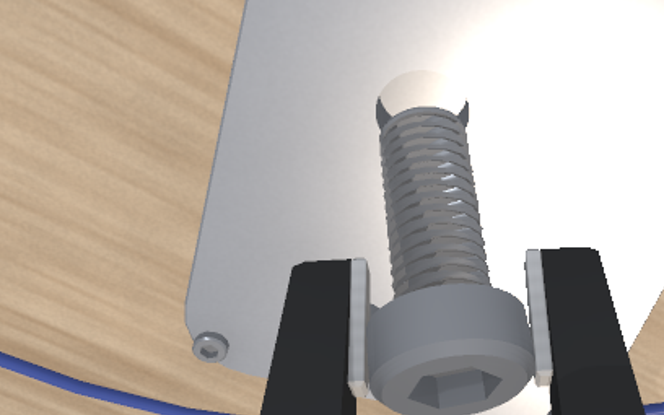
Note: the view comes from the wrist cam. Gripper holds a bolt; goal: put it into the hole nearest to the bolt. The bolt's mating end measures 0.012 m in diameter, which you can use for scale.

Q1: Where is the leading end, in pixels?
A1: (422,133)

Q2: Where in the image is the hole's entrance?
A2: (422,113)

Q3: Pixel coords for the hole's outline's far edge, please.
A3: (421,153)

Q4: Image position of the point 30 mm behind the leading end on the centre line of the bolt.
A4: (447,330)

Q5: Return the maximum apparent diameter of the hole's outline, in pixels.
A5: 94 px

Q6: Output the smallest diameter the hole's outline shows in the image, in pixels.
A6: 83 px

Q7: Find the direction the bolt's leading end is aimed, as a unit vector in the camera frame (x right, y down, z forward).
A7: [-0.14, -0.79, 0.60]

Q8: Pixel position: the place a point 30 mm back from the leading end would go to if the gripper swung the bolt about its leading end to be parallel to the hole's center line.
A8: (419,269)

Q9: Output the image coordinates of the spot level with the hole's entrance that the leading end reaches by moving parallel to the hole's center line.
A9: (423,116)

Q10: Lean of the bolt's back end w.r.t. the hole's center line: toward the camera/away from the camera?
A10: away

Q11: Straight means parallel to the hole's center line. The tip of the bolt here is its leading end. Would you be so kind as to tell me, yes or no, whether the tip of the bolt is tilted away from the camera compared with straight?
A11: No

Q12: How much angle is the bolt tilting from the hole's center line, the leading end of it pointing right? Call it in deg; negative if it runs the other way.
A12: -7

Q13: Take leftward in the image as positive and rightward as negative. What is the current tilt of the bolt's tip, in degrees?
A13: 7°

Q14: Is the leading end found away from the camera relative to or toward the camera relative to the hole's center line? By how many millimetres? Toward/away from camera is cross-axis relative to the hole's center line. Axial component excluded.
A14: away, 0.5 mm

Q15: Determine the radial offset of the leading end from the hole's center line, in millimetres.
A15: 0.5 mm
